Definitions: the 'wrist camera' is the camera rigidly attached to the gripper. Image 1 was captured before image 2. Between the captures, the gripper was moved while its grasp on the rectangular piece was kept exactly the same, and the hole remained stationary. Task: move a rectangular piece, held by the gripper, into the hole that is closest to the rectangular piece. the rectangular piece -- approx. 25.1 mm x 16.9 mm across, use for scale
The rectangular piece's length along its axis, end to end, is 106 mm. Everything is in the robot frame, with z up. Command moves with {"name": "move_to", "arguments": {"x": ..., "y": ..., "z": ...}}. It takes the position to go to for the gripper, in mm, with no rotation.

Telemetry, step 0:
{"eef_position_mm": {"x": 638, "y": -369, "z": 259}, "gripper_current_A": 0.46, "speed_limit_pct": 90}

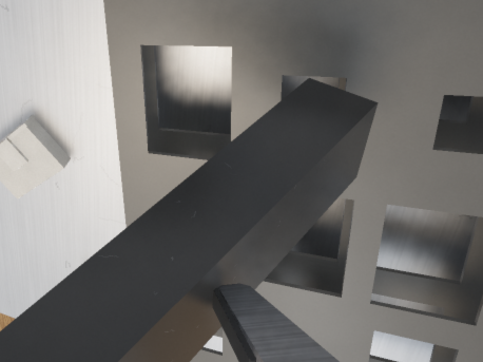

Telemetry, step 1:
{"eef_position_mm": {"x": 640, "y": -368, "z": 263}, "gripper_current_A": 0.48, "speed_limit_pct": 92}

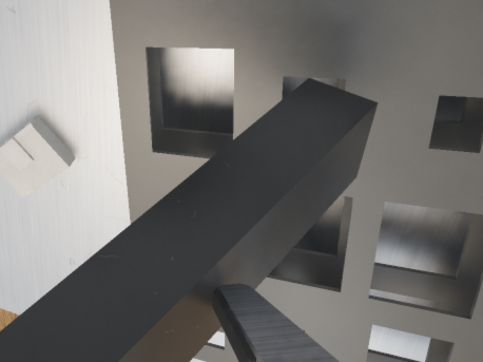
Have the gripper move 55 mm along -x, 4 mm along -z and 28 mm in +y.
{"name": "move_to", "arguments": {"x": 585, "y": -340, "z": 259}}
